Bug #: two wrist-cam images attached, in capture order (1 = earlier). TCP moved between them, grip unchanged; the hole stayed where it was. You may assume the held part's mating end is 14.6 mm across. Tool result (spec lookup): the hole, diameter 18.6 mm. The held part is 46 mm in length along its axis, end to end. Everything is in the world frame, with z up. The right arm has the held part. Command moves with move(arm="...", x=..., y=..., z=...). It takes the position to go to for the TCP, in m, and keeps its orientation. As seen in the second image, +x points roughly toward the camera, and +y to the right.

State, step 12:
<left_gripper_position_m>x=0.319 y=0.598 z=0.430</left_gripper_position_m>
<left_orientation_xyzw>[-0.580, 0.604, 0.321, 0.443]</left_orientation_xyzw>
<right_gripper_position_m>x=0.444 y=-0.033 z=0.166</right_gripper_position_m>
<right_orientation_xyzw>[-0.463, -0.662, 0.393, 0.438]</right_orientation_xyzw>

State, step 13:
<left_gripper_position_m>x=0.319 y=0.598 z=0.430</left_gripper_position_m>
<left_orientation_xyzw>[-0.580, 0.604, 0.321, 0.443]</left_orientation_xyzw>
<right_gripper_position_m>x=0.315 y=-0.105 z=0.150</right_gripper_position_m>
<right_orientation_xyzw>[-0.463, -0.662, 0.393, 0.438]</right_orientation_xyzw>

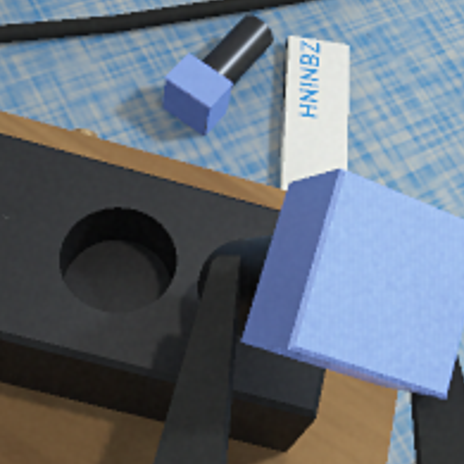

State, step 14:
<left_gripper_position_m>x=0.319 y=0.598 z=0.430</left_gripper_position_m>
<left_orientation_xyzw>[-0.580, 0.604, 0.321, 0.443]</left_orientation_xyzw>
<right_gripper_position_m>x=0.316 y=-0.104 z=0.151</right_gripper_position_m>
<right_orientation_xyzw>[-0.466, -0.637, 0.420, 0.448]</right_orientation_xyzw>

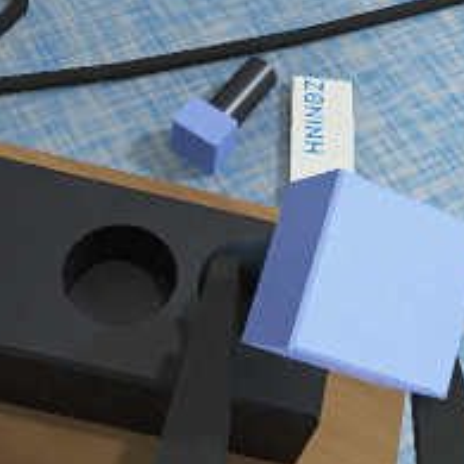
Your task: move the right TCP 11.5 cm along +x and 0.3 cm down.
move(arm="right", x=0.431, y=-0.104, z=0.148)
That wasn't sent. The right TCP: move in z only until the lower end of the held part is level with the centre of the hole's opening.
move(arm="right", x=0.316, y=-0.104, z=0.138)
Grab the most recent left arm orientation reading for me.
[-0.580, 0.604, 0.321, 0.443]
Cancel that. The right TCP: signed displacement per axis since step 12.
x=-0.128 y=-0.071 z=-0.015
